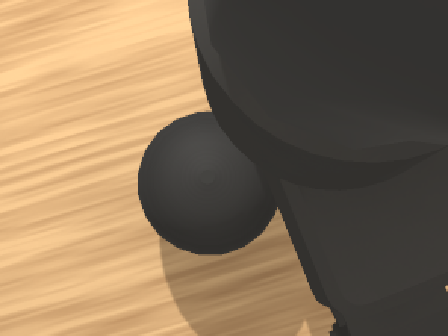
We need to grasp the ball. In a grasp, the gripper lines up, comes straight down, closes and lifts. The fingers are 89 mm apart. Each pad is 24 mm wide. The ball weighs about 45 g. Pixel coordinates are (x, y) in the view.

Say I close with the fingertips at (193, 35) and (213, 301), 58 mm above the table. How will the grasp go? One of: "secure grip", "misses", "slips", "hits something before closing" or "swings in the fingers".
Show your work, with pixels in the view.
Way in: clear.
Between the pads: nothing. They close 6 mm short of it.
Answer: misses
